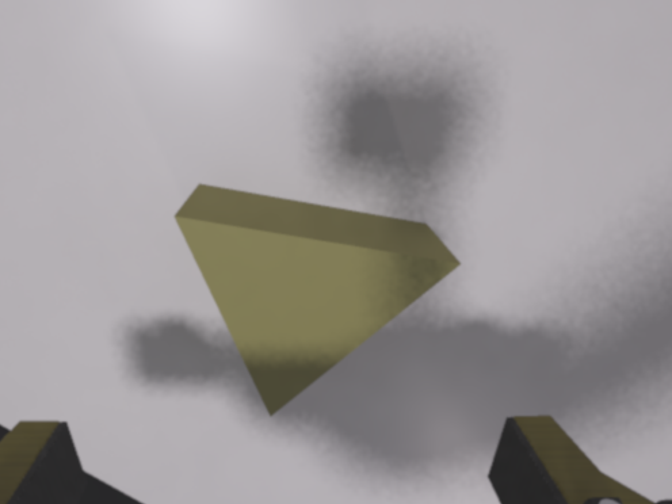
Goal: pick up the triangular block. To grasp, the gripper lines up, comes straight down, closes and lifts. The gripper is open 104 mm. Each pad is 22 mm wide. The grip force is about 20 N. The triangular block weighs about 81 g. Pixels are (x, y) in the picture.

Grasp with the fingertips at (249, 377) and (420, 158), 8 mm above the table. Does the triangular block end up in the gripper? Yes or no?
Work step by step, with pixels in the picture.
Way in: clear.
The fingers overlap it by 26 mm from their tips.
Width at the pads: 75 mm
Once gripped, the pads press on it about 10° from head-on.
Weight: about 81 g
Center of mass: (301, 282), 13 mm horizontally from the middle of where it's gripped
The pads can hold that.
Answer: Yes
